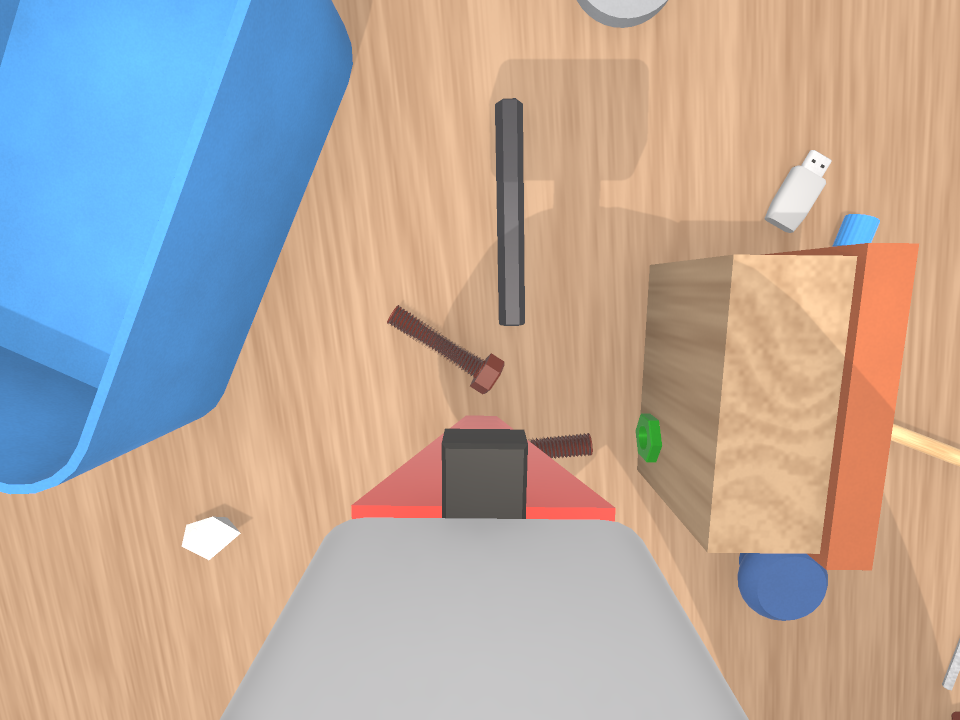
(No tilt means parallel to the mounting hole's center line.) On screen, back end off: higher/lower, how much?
Lower, 6°

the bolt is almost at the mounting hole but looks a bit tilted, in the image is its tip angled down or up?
its tip is angled up.

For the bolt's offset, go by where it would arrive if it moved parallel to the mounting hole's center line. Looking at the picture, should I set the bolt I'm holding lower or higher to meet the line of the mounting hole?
higher

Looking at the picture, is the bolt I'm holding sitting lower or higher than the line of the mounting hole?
lower

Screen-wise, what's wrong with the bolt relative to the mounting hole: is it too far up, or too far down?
It's too far down on the screen.
